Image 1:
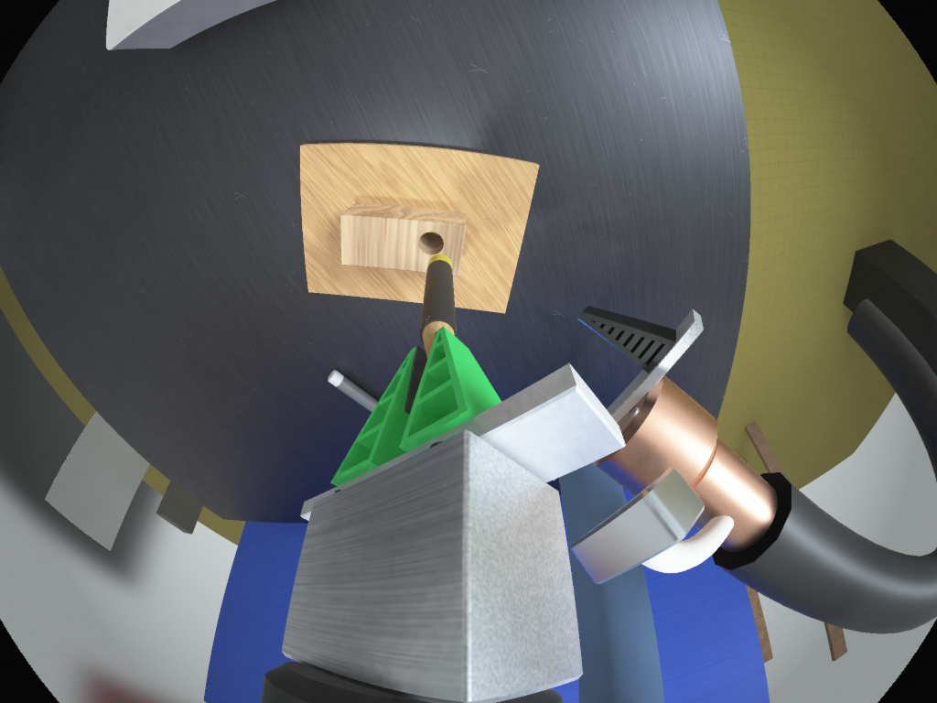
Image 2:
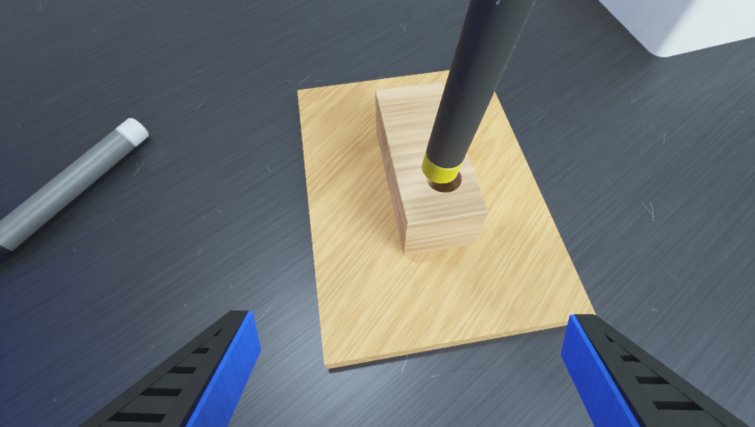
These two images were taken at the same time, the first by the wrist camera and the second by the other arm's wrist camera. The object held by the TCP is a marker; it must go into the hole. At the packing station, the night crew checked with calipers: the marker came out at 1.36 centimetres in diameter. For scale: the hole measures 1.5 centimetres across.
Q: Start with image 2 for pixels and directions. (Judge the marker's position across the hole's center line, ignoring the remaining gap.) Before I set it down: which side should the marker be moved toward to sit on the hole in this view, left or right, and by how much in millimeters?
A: Right, 2 millimeters
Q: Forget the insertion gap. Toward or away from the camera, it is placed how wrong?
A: Too much toward the camera
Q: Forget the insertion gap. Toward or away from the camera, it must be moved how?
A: Away from the camera
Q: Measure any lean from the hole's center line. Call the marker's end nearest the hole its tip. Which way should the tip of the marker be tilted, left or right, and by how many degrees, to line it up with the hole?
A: Right, 5 degrees
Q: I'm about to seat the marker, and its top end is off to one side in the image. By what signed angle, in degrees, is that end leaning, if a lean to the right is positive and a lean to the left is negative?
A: 5°
